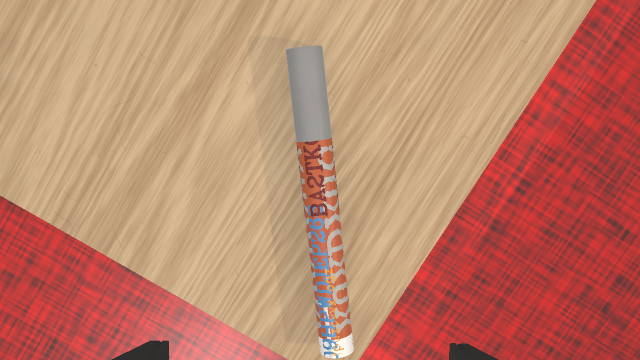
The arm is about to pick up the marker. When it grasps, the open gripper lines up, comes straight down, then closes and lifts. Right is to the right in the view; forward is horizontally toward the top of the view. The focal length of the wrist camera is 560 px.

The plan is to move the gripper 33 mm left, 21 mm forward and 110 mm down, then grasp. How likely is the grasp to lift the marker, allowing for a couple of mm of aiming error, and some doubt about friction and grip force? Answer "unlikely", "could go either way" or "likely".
unlikely

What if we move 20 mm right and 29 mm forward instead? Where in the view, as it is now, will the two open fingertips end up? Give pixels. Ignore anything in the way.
(241, 242) and (528, 246)

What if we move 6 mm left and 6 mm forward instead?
(145, 327) and (427, 330)

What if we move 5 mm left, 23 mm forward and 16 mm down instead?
(162, 248) and (420, 251)

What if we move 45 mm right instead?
(337, 348) and (614, 351)

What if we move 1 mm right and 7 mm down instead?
(180, 337) and (447, 340)
